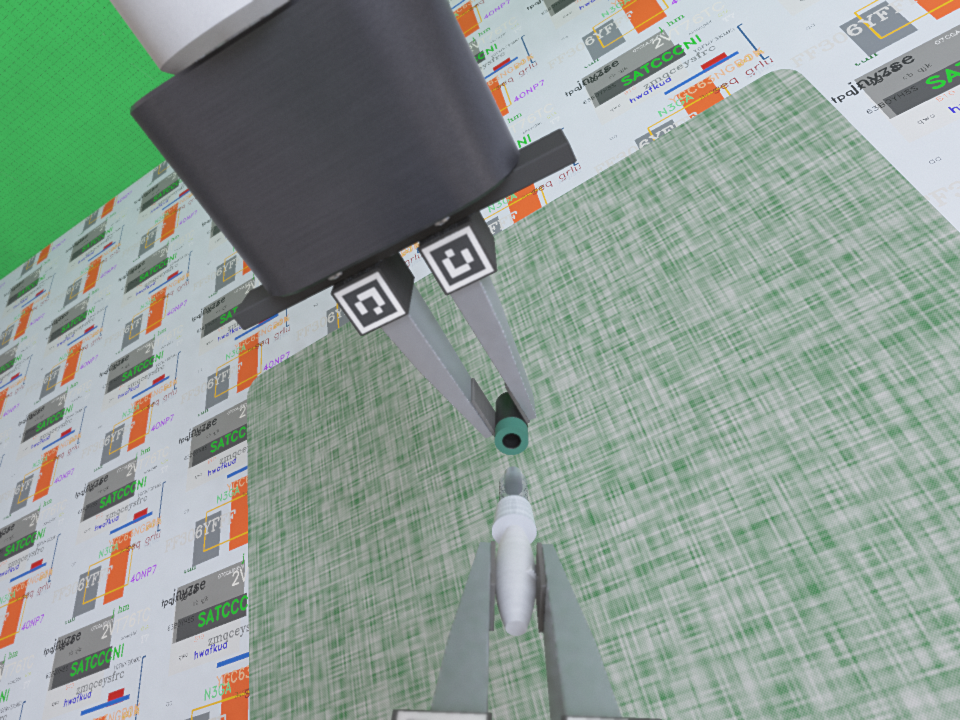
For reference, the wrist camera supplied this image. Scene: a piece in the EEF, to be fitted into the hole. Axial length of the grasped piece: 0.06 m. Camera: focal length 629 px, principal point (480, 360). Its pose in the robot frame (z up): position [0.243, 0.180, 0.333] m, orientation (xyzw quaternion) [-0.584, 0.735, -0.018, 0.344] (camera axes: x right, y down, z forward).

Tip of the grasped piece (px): (513, 473)
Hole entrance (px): (511, 441)
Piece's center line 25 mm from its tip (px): (514, 526)
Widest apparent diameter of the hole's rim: 18 px
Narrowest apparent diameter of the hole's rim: 15 px
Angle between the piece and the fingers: 8°
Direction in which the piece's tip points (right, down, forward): [0.03, -0.45, 0.89]
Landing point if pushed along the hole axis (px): (512, 453)

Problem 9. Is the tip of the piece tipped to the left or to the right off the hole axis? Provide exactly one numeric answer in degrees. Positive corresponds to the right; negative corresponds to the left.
0

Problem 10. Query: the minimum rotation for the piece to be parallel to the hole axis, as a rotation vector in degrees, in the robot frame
[0, 0, 0]

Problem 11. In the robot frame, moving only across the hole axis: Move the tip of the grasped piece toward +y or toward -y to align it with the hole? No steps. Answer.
-y

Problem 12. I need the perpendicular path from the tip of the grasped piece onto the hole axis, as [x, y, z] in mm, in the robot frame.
[2.6, -1.9, 3.8]

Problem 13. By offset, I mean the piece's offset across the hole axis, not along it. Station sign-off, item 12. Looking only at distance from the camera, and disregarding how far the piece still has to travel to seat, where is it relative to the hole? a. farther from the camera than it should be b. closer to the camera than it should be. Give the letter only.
a

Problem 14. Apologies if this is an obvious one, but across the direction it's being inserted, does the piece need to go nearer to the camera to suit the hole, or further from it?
nearer

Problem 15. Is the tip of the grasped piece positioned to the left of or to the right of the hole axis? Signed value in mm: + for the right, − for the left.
0.2
